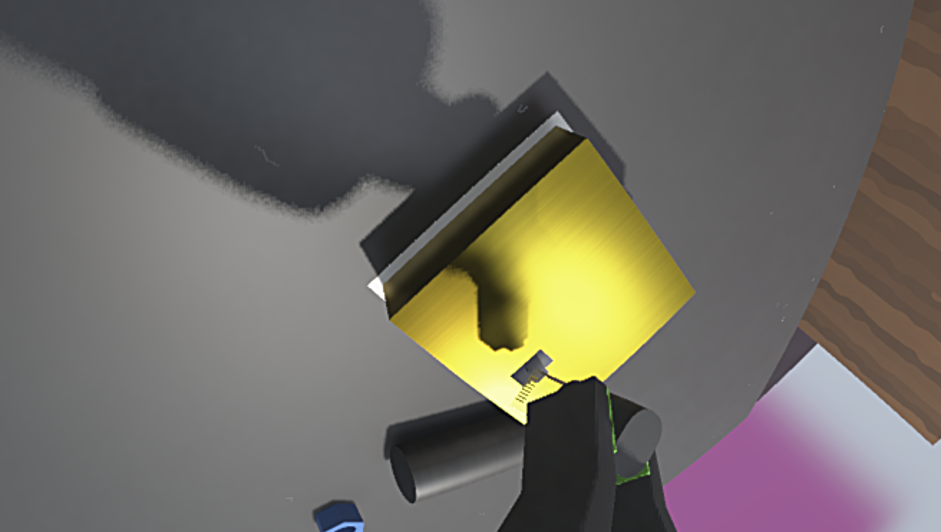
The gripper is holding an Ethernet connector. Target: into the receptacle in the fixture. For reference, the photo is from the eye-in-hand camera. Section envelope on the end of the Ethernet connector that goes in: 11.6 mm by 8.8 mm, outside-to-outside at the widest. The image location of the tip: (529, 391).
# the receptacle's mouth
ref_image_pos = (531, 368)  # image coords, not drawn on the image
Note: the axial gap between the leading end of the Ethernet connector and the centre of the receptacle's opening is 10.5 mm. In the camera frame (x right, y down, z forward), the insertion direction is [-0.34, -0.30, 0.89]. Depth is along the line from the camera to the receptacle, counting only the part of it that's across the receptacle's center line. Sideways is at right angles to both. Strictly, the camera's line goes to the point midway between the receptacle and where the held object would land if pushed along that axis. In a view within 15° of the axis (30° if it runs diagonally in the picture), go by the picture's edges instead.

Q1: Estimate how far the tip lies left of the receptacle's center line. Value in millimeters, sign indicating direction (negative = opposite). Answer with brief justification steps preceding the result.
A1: Tip at (529, 391), receptacle at (531, 368)
Gap along the axis ≈ 10.5 mm
Pushed straight in, it lands at (516, 369)
Its miss has a component of 13.7 px left
Scale that way ≈ 3.61 px/mm
Offset = 13.7 / 3.61 = 3.8 mm
Answer: 3.8
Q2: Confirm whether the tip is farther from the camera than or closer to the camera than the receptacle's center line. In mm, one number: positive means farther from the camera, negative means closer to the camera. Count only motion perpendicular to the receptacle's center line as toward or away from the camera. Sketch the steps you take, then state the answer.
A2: Tip at (529, 391), receptacle at (531, 368)
Gap along the axis ≈ 10.5 mm
Pushed straight in, it lands at (516, 369)
Its miss has a component of 6.9 px closer to the camera
Scale that way ≈ 2.71 px/mm
Offset = 6.9 / 2.71 = 2.5 mm
Answer: -2.5
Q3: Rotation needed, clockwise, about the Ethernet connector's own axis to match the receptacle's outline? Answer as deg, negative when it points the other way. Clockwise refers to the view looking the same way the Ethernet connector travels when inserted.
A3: 1
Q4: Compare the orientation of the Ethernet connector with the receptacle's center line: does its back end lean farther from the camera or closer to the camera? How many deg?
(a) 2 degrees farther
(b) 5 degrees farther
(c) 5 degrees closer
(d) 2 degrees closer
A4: c
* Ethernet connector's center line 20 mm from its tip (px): (581, 417)
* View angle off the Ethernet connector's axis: 42 degrees
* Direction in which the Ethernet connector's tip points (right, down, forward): [-0.60, -0.03, 0.80]
